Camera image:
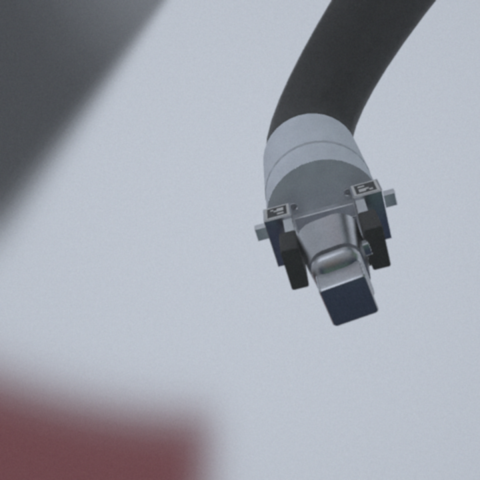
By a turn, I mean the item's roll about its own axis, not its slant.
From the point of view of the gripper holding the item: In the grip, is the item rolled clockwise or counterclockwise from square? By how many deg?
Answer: clockwise, 6 deg
